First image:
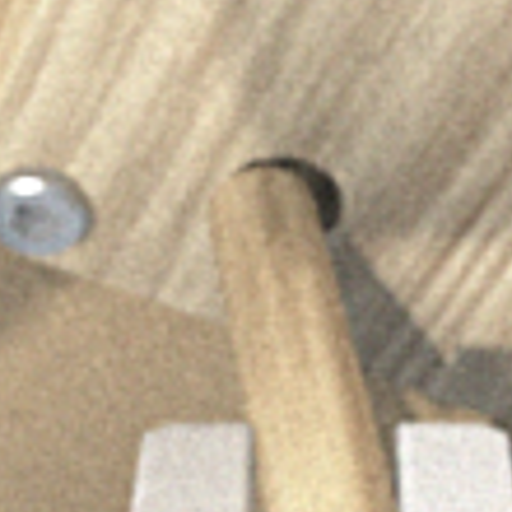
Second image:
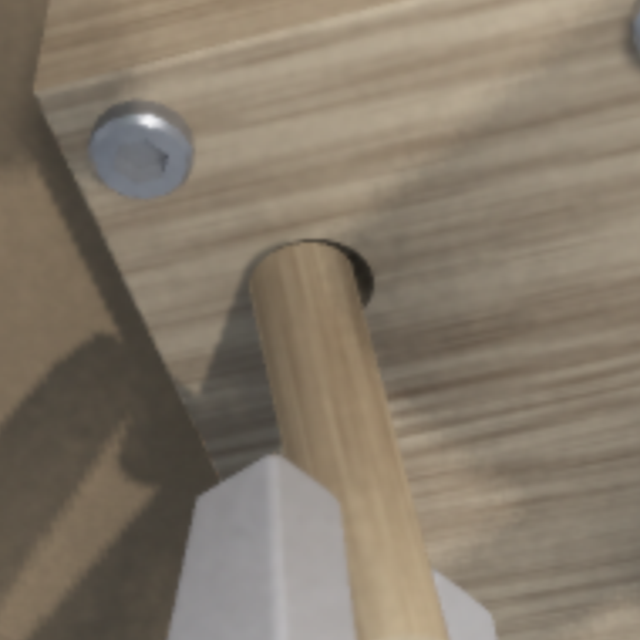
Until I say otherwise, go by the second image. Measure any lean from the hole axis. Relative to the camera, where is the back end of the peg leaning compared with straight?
Away from the camera
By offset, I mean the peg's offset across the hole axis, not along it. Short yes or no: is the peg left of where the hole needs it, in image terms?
Yes
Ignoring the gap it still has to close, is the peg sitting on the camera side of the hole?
Yes
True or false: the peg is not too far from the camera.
True
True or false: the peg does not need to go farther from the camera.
False
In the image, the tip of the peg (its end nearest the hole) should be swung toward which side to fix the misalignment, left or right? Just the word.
right
